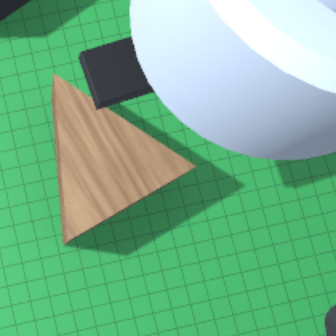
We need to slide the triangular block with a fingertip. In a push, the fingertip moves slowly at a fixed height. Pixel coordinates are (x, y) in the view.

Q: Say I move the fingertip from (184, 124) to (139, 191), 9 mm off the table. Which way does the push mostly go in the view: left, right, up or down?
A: down

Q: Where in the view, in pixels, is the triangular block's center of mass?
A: (100, 166)

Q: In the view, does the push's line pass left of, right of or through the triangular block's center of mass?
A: Right of it

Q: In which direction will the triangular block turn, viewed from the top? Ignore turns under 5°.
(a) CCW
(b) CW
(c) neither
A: b
